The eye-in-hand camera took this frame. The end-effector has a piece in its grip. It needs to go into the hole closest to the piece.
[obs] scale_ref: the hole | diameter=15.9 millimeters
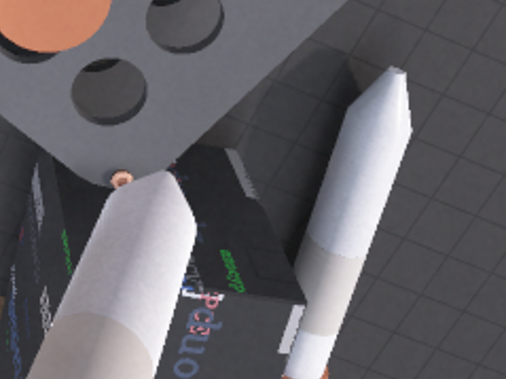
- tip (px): [164, 180]
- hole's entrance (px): [109, 92]
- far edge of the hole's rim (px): [119, 124]
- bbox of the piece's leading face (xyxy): [154, 170, 175, 190]
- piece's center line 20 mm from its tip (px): [141, 244]
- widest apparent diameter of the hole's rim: 77 px
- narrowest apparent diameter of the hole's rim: 67 px
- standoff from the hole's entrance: 36.7 mm
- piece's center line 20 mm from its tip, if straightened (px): [189, 251]
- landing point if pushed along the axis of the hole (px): [130, 80]
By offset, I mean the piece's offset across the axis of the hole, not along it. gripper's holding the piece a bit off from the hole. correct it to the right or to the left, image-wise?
to the left
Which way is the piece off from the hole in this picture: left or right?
right
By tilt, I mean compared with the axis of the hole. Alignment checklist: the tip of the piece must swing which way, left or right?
left
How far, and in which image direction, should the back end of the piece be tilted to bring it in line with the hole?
20° to the right
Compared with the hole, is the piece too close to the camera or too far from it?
Too close
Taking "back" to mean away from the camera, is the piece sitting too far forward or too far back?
too far forward
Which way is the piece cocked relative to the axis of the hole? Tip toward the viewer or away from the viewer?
away
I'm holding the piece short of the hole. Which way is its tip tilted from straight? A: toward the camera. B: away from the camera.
B
